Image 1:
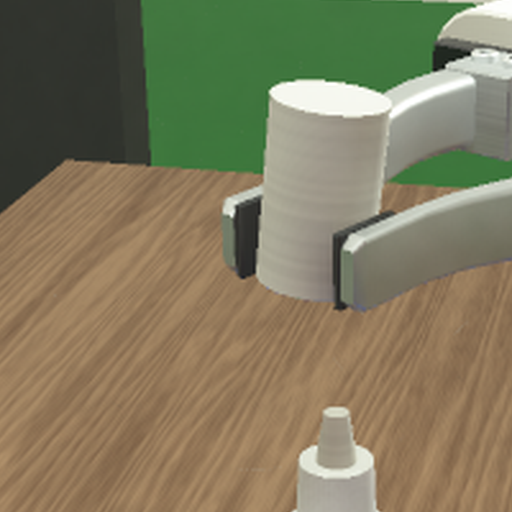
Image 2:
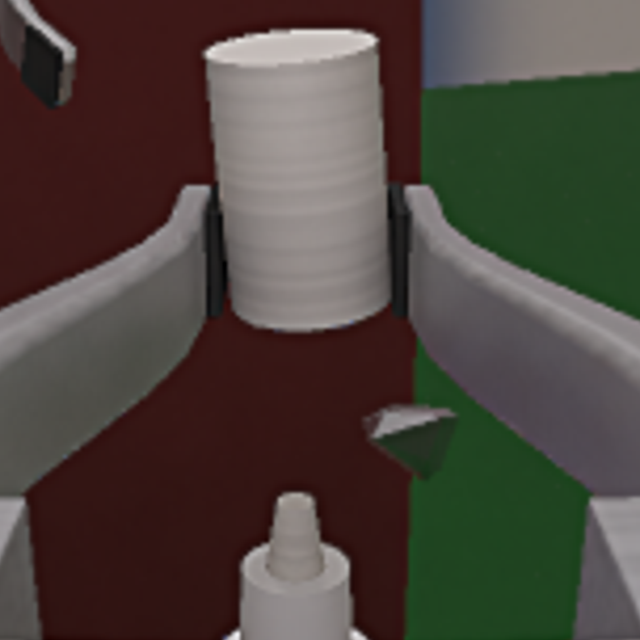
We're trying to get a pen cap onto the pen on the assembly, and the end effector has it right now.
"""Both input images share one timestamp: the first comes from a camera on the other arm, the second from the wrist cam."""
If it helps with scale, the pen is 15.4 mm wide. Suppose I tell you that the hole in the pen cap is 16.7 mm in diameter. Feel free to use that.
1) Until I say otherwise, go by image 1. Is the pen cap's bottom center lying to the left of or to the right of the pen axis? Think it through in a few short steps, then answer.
Bottom at [313, 279], pen at [336, 412]
Gap along the axis ≈ 25.9 mm
Pushed straight on, it lands at [314, 415]
Its miss has a component of 22.5 px to the left
Scale that way ≈ 5.56 px/mm
Offset = 22.5 / 5.56 = 4.0 mm
Answer: Left
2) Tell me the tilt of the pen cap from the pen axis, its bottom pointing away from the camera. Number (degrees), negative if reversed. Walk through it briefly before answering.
If it were straight, the pen cap would be seen about 68° from end-on
It's seen about 68° from end-on
Its tail end leans 68 - 68 = 0°
Answer: 0
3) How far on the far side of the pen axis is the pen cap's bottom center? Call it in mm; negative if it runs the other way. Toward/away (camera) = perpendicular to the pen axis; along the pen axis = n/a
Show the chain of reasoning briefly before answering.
Image 1: bottom at [313, 279], pen at [336, 412]
Image 2: bottom at [311, 298], pen at [295, 501]
Let g be the gap along the axis, d the offset away from image 1's camera, and s the offset to the right in image 1
s ≈ -4.0 mm
In image 1 it looks 22.5 mm out along the axis: 0.89 g + 0.45 d = 22.5
In image 2 it looks 24.5 mm out along the axis: 0.88 g - 0.37 d - 0.31 s = 24.5
Solving: g = 25.9 mm, d = -1.2 mm
Answer: -1.2
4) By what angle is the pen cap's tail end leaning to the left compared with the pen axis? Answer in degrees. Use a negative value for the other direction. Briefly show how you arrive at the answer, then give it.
Bottom at [313, 279]
30 mm back along its center line: [330, 104]
If it were straight, that would be at [311, 103]
The difference has a component of 18.5 px to the right
At about 6.24 px/mm, that's 18.5 / 6.24 = 3.0 mm
Its tail end leans asin(3.0 / 30) = 6° that way, so its bottom points to the left
Answer: -6
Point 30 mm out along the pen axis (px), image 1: [336, 253]
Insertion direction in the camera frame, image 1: [-0.01, 0.86, 0.51]
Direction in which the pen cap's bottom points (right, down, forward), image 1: [-0.11, 0.86, 0.51]
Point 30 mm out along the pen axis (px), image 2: [294, 276]
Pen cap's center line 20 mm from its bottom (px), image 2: [298, 139]
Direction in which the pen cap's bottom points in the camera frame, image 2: [0.08, 0.95, 0.29]
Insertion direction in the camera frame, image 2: [0.00, 0.97, 0.23]
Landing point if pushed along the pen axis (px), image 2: [311, 487]
